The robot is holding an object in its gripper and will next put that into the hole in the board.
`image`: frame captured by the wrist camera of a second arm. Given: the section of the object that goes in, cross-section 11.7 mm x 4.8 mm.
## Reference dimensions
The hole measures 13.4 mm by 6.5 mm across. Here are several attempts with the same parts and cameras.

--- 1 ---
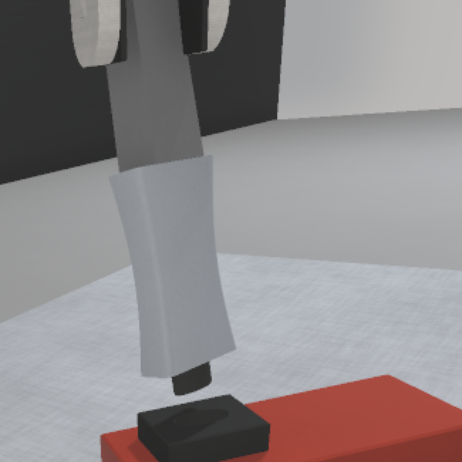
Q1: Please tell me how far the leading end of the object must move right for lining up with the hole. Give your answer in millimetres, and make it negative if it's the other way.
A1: 2

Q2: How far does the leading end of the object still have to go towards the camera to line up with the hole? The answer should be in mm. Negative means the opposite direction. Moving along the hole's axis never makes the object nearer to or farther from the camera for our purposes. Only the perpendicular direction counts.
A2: 0

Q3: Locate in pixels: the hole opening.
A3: (201, 417)

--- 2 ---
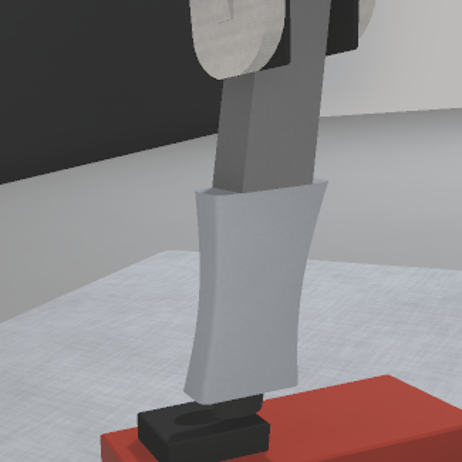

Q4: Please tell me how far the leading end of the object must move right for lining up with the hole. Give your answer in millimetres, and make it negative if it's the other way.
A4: -8

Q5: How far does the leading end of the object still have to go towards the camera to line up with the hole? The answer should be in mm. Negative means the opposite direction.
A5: -1

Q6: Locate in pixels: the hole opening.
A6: (201, 417)

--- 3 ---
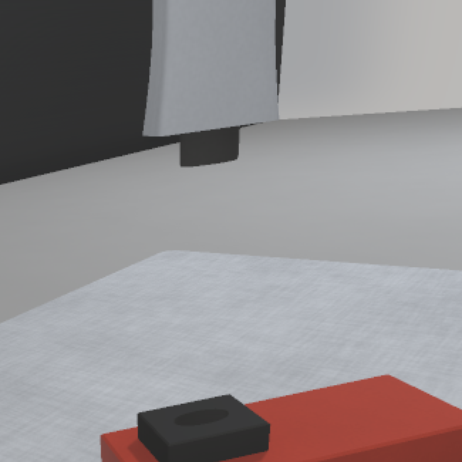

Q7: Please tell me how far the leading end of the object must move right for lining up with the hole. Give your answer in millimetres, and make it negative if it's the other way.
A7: 0

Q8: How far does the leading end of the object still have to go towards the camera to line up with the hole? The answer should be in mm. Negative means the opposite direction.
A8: 0

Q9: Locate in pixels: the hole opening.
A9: (201, 417)

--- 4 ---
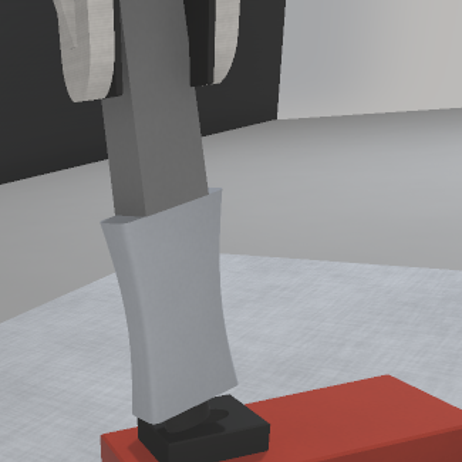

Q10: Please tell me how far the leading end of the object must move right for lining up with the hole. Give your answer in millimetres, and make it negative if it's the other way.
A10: 3

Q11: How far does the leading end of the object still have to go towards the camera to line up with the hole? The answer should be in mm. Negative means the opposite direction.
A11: -4

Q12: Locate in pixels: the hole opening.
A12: (201, 417)

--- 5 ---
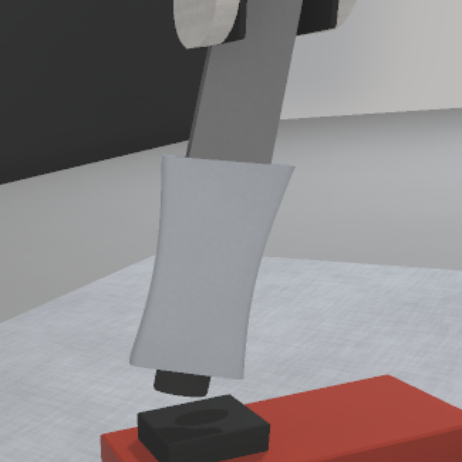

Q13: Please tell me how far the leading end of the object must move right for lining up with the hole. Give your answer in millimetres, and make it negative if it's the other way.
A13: 5

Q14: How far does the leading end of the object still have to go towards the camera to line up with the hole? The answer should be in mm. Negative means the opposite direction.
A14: -2

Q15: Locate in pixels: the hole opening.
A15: (201, 417)

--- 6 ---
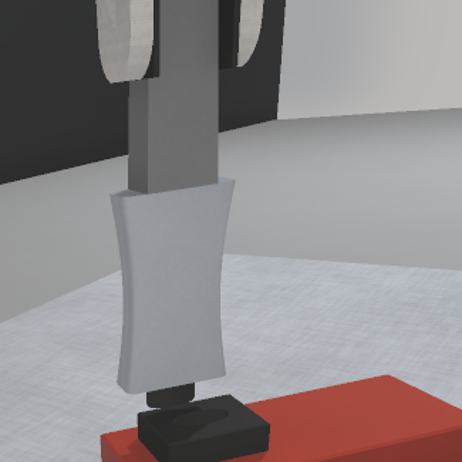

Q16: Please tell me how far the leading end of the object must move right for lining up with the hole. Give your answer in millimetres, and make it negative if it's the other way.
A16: 7

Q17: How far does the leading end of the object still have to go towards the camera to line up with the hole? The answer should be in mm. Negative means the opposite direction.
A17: 3

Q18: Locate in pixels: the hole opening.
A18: (201, 417)

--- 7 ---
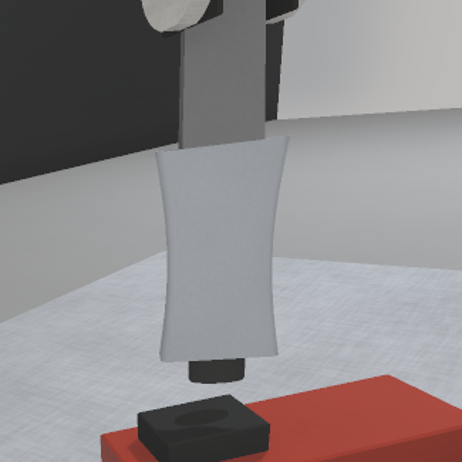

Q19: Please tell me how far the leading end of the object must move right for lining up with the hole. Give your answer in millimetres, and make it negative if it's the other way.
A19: -3

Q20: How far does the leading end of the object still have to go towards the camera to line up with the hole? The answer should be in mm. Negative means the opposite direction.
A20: 0

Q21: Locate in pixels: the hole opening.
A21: (201, 417)

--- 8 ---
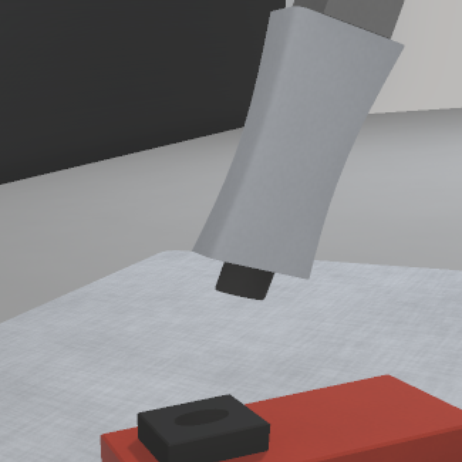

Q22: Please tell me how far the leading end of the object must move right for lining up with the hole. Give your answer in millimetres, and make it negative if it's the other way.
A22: -7

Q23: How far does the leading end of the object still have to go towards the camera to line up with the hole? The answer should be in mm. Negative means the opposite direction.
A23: 0

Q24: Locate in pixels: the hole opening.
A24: (201, 417)
